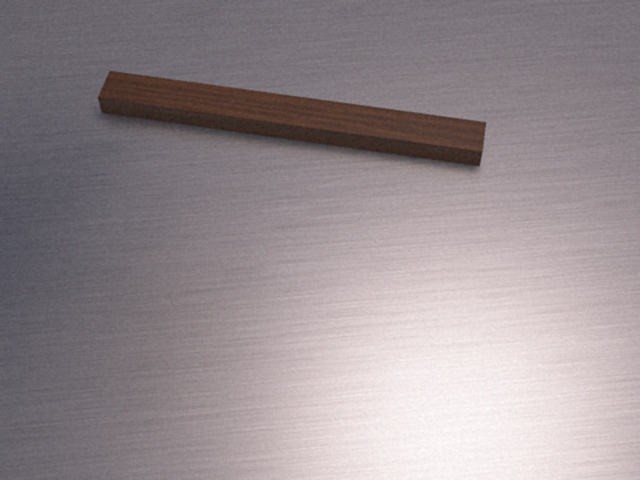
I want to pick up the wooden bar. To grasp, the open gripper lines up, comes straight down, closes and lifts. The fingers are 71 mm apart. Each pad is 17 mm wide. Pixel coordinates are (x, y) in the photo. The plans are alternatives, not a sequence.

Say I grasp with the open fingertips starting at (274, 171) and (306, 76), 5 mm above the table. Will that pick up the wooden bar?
Yes.

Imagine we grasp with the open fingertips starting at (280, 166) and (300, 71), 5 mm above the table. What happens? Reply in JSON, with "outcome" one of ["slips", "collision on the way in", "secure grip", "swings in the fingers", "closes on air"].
{"outcome": "secure grip"}

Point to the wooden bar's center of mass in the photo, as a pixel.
(290, 117)

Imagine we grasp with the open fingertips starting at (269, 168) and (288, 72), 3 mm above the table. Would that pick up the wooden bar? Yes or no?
Yes

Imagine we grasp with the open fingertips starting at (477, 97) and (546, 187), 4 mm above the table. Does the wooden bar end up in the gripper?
No.

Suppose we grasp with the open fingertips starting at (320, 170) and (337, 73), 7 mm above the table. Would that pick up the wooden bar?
Yes.

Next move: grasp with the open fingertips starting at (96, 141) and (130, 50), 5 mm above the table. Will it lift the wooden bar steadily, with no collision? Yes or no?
Yes

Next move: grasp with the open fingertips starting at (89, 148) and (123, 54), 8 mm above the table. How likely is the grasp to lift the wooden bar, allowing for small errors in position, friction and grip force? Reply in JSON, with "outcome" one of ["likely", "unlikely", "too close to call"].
{"outcome": "likely"}
